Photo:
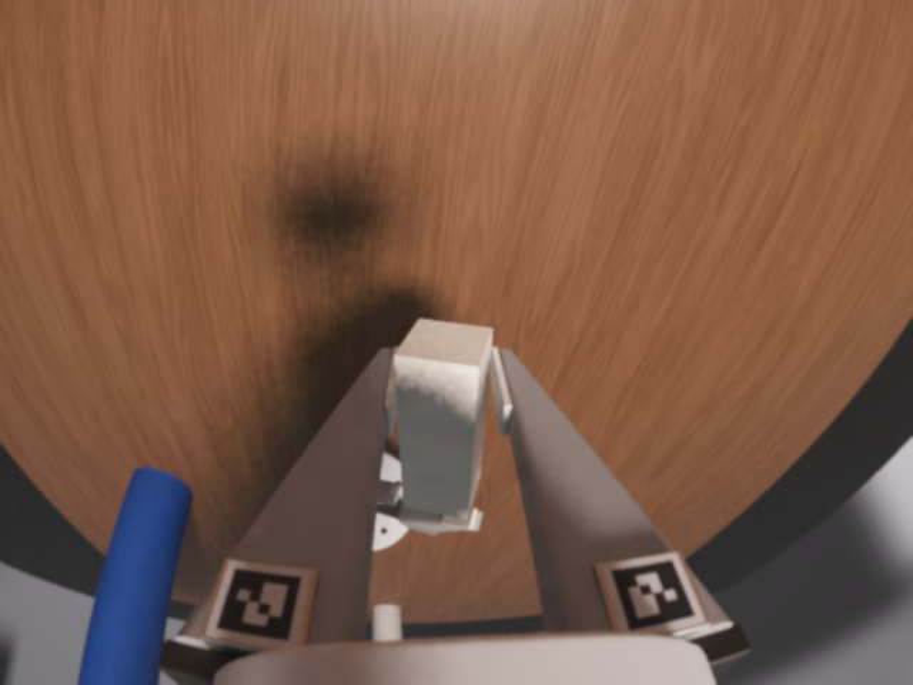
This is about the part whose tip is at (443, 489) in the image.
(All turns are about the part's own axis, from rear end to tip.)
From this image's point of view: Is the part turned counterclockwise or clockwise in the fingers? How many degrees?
15.4° clockwise
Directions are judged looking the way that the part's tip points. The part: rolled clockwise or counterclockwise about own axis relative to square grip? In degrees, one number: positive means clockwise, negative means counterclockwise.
15.4
